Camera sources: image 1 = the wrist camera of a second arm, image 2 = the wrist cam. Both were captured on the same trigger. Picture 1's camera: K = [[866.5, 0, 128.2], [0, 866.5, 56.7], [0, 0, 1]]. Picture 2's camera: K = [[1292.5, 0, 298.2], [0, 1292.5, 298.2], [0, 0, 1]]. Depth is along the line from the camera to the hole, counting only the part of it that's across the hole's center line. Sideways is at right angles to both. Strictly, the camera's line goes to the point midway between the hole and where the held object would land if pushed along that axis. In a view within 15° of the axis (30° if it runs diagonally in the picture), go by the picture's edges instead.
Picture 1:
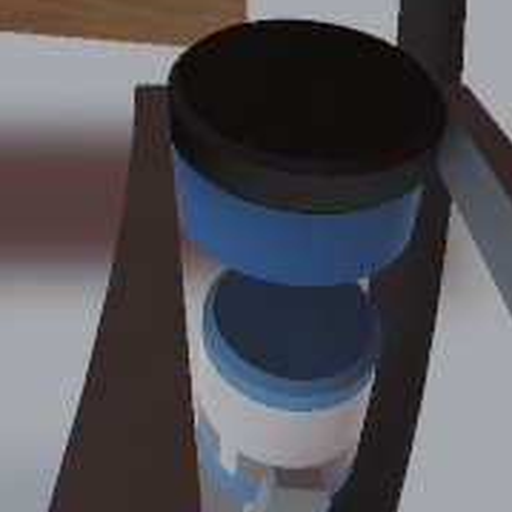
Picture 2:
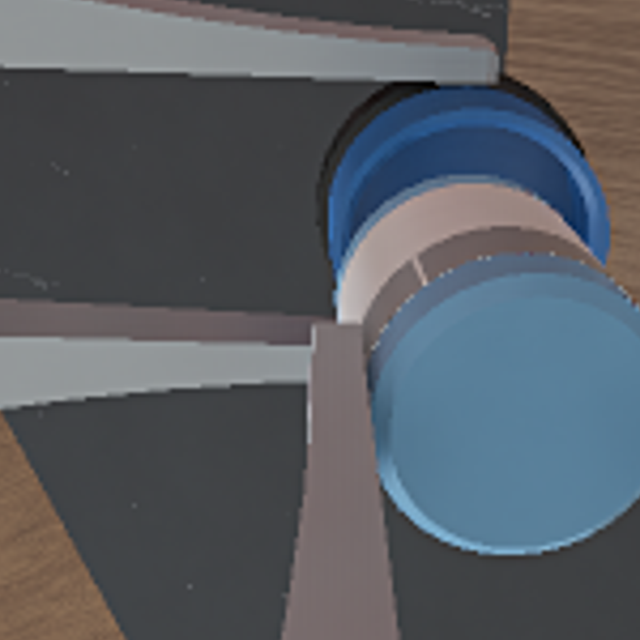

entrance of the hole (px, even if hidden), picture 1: (290, 197)
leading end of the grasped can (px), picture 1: (292, 311)
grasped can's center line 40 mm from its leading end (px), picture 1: (275, 430)
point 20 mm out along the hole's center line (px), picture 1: (280, 274)
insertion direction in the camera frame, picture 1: [0.00, -0.85, -0.52]
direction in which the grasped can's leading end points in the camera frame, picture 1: [-0.01, -0.83, -0.56]
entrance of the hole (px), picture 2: (470, 245)
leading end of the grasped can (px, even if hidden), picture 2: (457, 290)
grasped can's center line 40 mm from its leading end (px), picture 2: (522, 415)
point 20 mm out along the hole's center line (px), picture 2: (490, 291)
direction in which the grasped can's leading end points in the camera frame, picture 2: [-0.07, -0.36, 0.93]
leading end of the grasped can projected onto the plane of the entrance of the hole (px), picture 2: (436, 233)
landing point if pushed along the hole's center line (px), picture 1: (305, 218)

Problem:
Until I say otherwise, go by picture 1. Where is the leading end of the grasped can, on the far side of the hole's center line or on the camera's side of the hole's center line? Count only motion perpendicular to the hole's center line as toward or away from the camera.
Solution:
camera's side

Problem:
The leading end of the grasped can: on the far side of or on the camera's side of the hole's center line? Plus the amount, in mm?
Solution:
camera's side, 5.0 mm

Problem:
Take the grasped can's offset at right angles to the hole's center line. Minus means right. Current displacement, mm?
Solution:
-3.2 mm

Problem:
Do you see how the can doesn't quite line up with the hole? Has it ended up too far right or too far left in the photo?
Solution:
It's ended up too far right.

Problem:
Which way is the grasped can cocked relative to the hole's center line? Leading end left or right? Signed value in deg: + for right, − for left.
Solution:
0

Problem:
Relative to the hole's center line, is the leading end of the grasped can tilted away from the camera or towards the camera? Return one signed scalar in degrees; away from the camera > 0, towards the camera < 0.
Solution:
-3

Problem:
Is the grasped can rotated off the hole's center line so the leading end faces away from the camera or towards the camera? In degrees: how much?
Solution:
towards, 3°

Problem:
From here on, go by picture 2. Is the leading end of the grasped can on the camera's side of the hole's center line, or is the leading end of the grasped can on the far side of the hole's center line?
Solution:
camera's side

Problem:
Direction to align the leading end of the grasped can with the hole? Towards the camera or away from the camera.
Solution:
away
